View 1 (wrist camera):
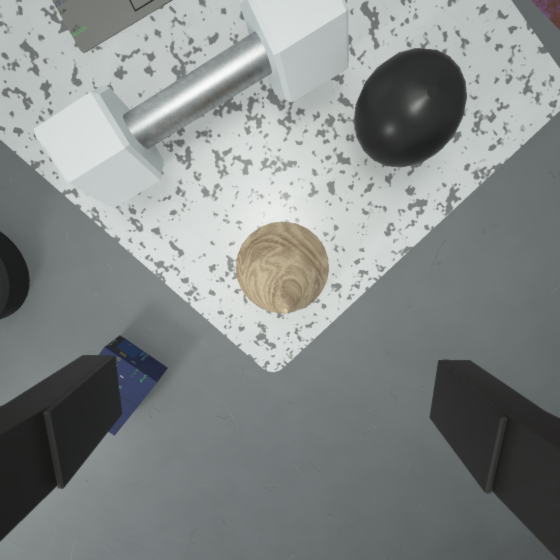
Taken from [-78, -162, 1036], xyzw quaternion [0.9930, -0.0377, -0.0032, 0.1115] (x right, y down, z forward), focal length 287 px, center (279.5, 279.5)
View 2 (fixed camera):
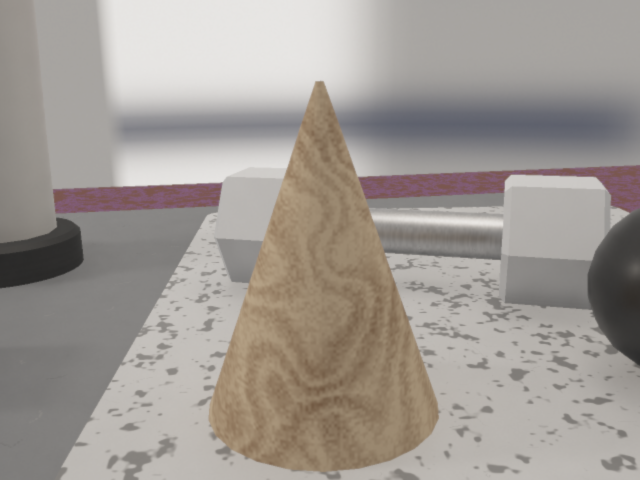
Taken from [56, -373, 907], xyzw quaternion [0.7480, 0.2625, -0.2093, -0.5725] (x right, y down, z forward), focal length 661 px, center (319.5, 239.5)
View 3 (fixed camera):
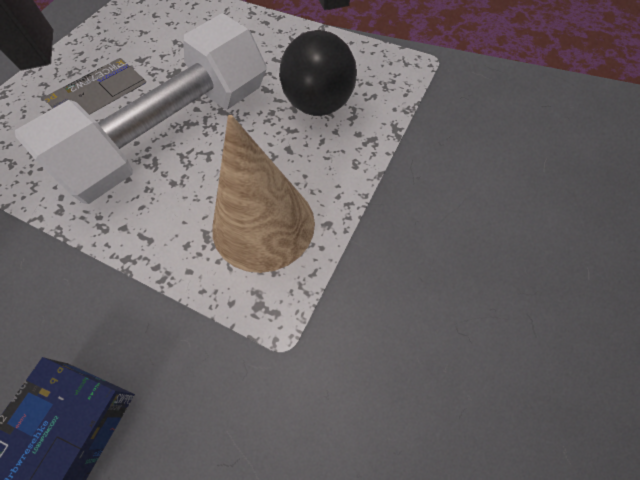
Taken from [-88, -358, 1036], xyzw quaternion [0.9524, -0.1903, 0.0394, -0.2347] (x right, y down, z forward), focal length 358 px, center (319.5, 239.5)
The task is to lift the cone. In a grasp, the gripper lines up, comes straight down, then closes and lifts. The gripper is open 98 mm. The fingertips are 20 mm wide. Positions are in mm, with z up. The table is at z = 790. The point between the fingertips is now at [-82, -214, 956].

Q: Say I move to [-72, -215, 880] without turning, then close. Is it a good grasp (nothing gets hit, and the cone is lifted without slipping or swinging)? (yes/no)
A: yes
